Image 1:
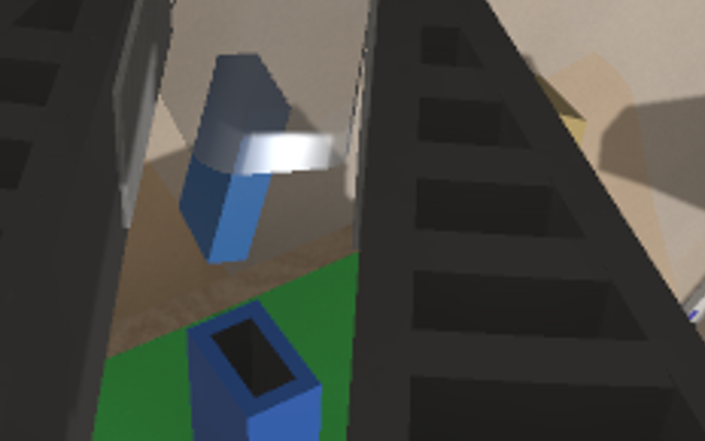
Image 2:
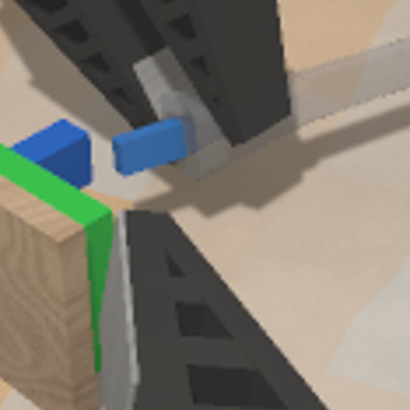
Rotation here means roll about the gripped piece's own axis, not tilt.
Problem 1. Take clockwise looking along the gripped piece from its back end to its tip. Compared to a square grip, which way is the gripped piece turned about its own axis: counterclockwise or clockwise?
Counterclockwise
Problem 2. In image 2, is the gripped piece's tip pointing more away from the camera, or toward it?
Toward
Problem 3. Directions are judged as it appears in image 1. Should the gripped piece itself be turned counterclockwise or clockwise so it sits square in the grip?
Clockwise
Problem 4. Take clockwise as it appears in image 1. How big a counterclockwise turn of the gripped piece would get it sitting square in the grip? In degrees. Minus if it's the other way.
-28
